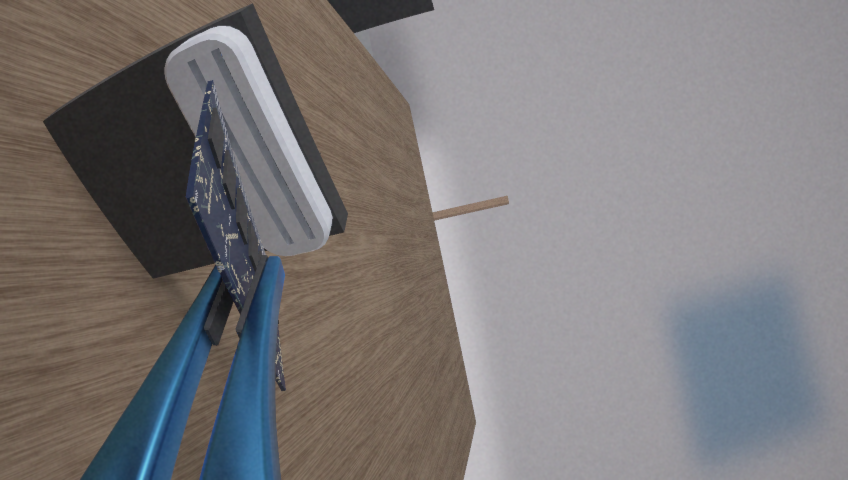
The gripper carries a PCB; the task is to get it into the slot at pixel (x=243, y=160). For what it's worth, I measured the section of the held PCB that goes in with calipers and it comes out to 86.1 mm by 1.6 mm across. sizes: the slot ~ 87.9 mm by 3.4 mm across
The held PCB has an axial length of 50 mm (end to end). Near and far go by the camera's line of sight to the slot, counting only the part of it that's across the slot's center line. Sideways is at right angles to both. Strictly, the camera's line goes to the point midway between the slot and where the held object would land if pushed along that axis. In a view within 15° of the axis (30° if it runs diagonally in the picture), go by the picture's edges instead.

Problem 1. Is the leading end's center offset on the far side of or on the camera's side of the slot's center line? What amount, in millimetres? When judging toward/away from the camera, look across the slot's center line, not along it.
8.7 mm to the camera's side
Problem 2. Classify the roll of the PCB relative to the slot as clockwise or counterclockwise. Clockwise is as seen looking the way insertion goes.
clockwise
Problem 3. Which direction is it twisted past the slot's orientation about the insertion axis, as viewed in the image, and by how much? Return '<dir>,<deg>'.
clockwise,16
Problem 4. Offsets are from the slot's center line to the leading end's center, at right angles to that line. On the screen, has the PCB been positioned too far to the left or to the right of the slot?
It has been positioned too far to the right.
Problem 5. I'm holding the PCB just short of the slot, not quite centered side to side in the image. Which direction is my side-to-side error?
Rightward.
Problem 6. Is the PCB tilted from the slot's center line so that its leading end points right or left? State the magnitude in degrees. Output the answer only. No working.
17° left
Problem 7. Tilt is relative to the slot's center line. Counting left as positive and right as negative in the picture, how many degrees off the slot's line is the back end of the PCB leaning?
-17°
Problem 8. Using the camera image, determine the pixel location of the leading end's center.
(243, 195)
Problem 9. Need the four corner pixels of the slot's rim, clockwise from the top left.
(187, 63), (195, 59), (294, 242), (287, 244)
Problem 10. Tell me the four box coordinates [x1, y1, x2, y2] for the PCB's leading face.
[209, 86, 272, 274]
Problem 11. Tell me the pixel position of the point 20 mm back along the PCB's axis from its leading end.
(243, 239)
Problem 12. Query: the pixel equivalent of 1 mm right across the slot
2.5
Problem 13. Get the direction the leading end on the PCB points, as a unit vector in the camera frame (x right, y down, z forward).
[-0.27, -0.71, 0.65]
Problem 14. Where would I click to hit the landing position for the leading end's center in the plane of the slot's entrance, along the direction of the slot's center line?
(266, 152)
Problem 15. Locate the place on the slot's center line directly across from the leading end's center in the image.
(218, 204)
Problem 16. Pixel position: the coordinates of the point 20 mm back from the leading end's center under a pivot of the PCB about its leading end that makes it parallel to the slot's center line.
(224, 234)
